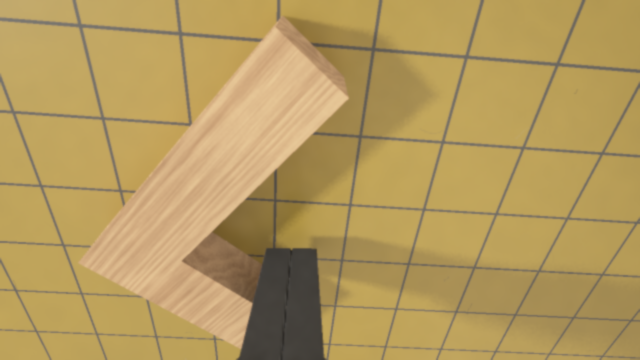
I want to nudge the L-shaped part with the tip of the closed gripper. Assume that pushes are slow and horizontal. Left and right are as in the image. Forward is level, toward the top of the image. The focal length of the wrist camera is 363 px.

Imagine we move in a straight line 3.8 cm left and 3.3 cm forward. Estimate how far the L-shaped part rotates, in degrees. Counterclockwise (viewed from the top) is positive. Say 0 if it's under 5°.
0

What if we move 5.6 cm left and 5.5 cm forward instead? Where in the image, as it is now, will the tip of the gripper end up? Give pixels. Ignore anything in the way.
(90, 127)

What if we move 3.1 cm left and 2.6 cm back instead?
(217, 315)
